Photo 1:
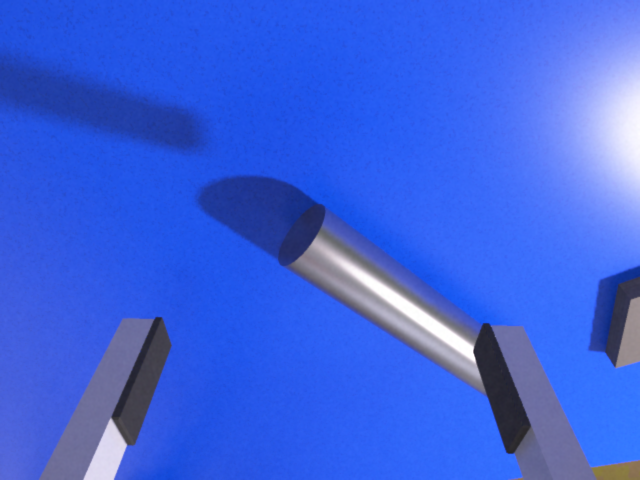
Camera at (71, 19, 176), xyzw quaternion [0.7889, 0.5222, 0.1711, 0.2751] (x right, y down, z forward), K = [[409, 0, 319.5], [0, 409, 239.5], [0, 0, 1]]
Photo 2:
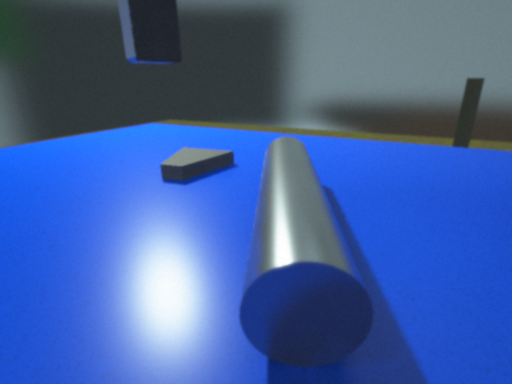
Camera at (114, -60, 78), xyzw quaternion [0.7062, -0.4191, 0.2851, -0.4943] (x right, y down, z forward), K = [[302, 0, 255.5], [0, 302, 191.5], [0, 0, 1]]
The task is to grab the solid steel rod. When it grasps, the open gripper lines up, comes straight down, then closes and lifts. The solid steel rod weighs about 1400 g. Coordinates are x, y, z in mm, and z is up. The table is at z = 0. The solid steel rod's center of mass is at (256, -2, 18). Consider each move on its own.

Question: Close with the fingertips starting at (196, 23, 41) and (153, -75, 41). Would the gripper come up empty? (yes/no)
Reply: yes

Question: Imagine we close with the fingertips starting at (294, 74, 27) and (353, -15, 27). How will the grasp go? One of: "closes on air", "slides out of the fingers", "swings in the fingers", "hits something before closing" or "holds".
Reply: slides out of the fingers

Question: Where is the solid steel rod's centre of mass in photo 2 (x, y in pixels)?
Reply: (291, 197)

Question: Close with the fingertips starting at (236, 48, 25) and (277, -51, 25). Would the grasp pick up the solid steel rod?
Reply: No.

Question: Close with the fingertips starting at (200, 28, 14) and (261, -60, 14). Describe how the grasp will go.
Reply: It swings in the fingers, since they grip too far from its center of mass.

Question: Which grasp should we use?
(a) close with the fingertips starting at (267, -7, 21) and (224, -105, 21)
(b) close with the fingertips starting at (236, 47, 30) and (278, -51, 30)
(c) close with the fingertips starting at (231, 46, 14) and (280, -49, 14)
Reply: (c)
